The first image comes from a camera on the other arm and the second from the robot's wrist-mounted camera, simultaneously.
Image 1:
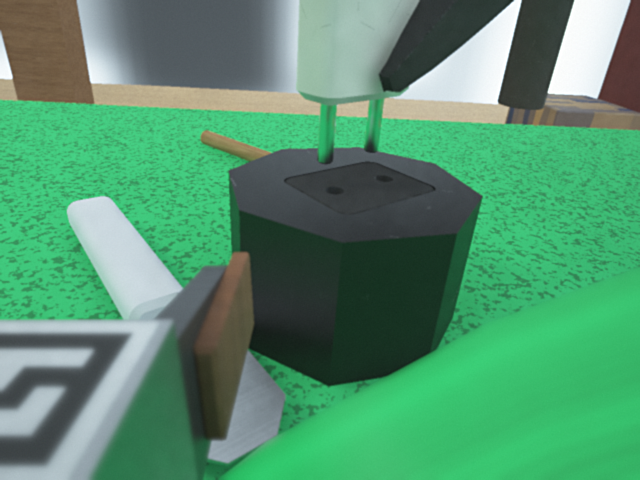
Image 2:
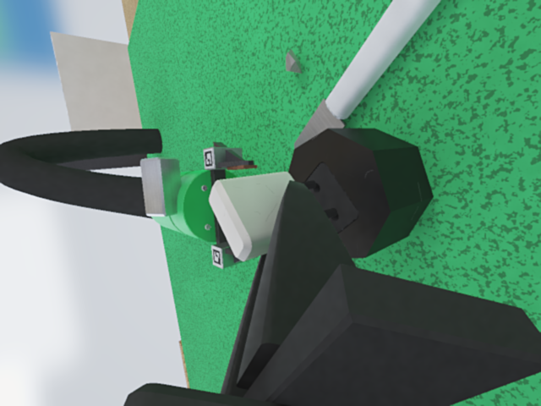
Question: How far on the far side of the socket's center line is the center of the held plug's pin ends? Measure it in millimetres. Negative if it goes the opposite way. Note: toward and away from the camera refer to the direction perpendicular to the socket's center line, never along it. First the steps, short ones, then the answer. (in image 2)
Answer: Image 2: tip at (323, 197), socket at (325, 201)
Image 1: tip at (348, 156), socket at (360, 184)
Let g be the gap along the axis, d the offset away from image 2's camera, and s the offset downward in image 2
s ≈ -2.2 mm
In image 2 it looks 0.1 mm out along the axis: 0.69 g + 0.73 d + 0.01 s = 0.1
In image 1 it looks 7.6 mm out along the axis: 0.94 g - 0.33 d + 0.12 s = 7.6
Solving: g = 6.3 mm, d = -5.8 mm
Final answer: -5.8

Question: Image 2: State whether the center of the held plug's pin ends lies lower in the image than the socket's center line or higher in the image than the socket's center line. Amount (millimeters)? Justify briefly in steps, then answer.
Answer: Tip at (323, 197), socket at (325, 201)
Gap along the axis ≈ 6.3 mm
Pushed straight in, it lands at (332, 195)
Its miss has a component of 4.1 px toward the top of the picture
Scale that way ≈ 1.85 px/mm
Offset = 4.1 / 1.85 = 2.2 mm
Final answer: higher, 2.2 mm

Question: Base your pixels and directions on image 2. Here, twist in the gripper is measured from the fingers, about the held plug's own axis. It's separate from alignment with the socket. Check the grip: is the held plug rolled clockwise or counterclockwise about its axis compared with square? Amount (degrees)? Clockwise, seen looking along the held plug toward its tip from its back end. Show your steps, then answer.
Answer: Across its tip, its midline runs from (311, 181) to (337, 215)
Square in the fingers, that would run from (310, 184) to (339, 212)
So it's rolled about 10° clockwise
Final answer: clockwise, 10°

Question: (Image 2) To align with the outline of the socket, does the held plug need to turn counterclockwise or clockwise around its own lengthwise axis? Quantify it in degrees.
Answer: clockwise, 5°

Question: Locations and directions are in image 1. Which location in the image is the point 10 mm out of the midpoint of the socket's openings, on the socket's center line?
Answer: (363, 150)

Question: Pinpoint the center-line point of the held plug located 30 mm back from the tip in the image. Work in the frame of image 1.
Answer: (359, 43)

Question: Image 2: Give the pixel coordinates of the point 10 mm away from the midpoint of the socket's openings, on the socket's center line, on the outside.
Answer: (312, 204)

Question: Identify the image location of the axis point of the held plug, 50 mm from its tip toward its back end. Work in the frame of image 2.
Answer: (239, 217)

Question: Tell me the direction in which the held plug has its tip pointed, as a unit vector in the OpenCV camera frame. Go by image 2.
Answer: [0.81, -0.17, 0.57]

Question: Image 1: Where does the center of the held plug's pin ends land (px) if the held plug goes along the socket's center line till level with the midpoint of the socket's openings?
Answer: (347, 177)
